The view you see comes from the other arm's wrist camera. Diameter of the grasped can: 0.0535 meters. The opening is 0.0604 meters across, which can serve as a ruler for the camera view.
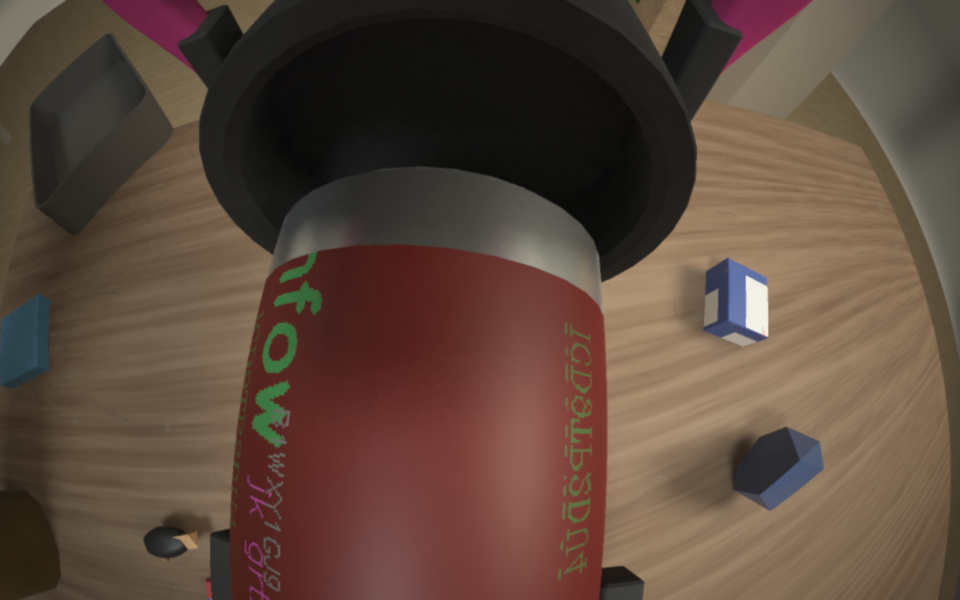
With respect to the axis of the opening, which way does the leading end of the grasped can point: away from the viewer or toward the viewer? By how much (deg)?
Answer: 0 degrees

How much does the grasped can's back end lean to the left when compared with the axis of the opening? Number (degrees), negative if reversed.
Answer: 1

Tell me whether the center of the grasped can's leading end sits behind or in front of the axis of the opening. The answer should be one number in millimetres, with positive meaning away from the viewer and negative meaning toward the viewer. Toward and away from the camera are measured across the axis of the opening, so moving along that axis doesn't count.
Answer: 12

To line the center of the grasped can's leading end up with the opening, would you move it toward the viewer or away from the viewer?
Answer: Toward

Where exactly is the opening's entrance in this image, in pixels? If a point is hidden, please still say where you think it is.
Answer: (439, 218)

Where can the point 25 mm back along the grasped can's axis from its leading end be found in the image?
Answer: (424, 411)

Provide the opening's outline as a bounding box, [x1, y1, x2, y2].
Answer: [236, 27, 655, 298]

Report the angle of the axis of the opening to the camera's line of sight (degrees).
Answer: 56 degrees

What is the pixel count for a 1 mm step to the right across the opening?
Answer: 6.9

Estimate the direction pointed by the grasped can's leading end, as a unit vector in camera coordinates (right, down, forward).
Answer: [0.05, -0.93, 0.37]

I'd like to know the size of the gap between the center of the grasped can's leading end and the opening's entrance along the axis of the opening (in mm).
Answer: 1 mm

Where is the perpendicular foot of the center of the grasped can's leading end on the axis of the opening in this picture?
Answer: (439, 224)

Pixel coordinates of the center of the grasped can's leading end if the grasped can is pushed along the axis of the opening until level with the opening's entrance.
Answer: (438, 258)
